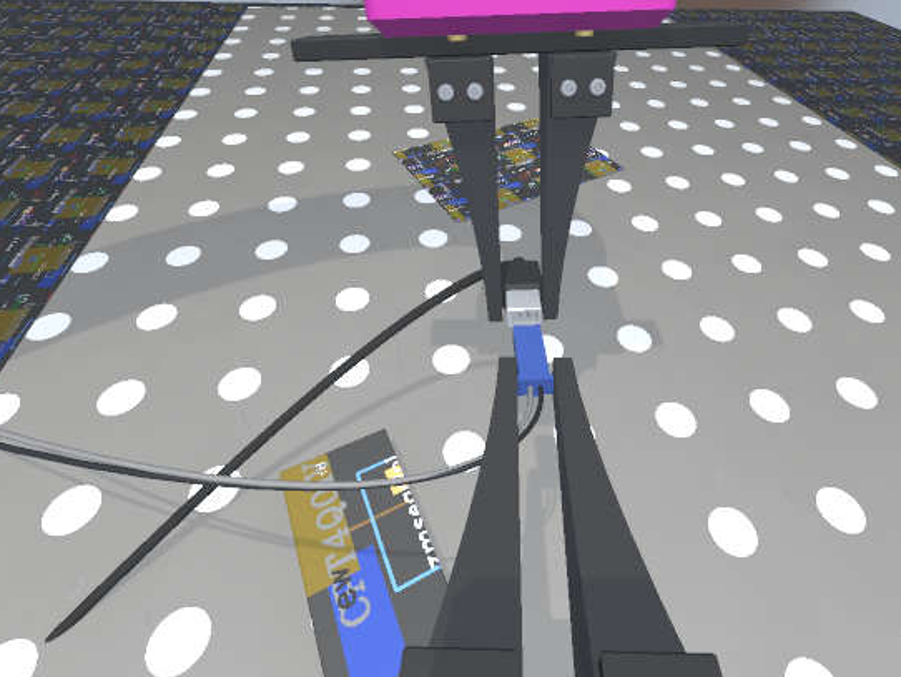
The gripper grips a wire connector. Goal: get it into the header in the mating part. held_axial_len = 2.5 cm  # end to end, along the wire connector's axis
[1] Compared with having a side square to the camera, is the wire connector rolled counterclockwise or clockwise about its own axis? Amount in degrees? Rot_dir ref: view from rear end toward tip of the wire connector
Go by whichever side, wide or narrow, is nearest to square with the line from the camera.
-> clockwise, 9 deg
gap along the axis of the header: 9 mm
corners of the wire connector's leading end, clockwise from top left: (512, 325), (539, 323), (539, 336), (512, 338)

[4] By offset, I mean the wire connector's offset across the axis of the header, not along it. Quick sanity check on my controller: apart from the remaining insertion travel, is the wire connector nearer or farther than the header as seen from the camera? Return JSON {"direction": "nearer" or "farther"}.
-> {"direction": "nearer"}

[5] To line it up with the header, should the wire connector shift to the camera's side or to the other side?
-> the other side

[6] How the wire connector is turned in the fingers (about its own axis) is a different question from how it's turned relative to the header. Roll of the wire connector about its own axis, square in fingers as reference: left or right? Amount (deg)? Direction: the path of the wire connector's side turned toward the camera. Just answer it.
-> 0 deg
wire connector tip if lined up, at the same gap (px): (526, 335)
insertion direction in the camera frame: [-0.02, -0.50, 0.86]
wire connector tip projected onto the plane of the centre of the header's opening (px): (524, 314)
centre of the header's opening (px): (524, 318)
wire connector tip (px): (526, 331)

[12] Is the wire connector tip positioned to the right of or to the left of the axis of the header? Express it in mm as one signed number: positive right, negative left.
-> 0
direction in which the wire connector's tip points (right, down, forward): [-0.06, -0.50, 0.86]
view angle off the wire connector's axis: 40 deg
